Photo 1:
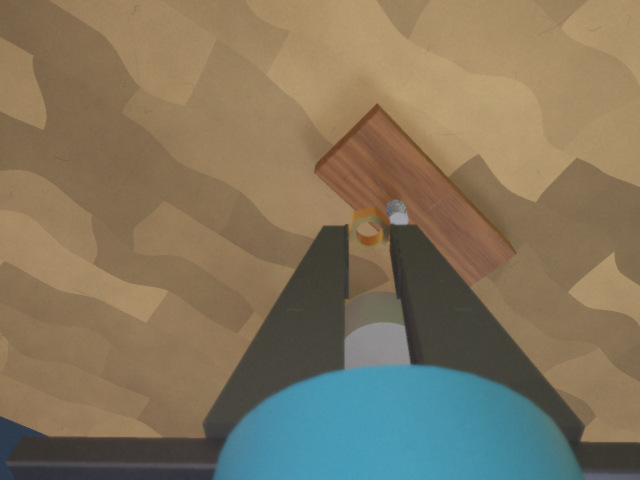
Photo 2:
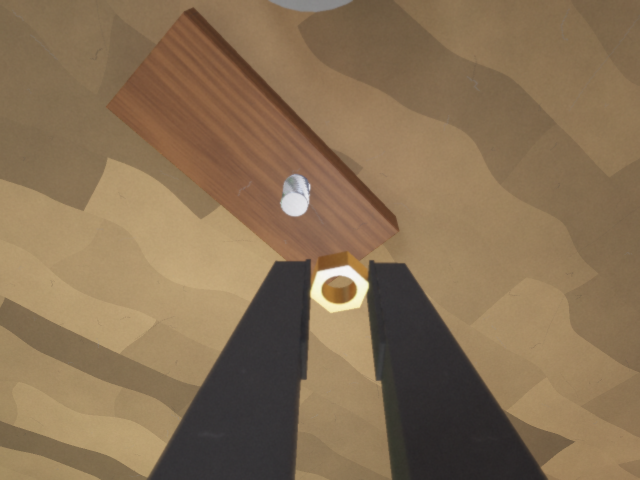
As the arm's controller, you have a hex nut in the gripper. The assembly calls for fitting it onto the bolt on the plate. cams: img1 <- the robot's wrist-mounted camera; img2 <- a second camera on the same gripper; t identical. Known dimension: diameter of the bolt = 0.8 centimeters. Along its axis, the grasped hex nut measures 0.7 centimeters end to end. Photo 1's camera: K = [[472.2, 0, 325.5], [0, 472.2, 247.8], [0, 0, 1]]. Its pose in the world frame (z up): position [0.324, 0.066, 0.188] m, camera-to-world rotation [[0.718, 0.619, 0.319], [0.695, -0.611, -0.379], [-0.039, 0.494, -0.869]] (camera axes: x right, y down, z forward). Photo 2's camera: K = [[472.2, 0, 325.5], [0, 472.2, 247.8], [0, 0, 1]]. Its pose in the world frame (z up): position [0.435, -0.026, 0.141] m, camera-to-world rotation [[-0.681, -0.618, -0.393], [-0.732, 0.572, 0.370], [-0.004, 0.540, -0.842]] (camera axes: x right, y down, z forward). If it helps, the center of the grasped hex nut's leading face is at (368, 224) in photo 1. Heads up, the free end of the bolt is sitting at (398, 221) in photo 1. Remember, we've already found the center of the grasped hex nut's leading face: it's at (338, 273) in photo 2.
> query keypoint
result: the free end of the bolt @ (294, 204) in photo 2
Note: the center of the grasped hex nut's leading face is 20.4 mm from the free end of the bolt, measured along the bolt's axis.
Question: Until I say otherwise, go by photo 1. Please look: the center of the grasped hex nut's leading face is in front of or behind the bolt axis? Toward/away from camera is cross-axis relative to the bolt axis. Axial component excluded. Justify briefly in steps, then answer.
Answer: Photo 1: leading end at (368, 224), bolt at (398, 221)
Photo 2: leading end at (338, 273), bolt at (294, 204)
Let g be the gap along the axis, d the offset away from photo 1's camera, and s the offset to the right in photo 1
s ≈ -10.7 mm
In photo 1 it looks -0.9 mm out along the axis: 0.45 g + 0.89 d + 0.06 s = -0.9
In photo 2 it looks 15.8 mm out along the axis: 0.46 g - 0.85 d + 0.26 s = 15.8
Solving: g = 20.6 mm, d = -10.7 mm
Answer: in front
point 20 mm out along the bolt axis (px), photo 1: (403, 246)
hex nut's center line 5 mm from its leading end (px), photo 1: (369, 231)
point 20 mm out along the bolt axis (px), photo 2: (289, 242)
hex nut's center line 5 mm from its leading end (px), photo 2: (339, 285)
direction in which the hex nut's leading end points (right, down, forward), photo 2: [0.00, -0.54, 0.84]
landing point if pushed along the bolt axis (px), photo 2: (337, 232)
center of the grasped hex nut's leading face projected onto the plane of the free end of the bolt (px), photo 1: (366, 200)
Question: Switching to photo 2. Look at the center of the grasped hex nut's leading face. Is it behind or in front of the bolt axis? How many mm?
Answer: 8.5 mm behind
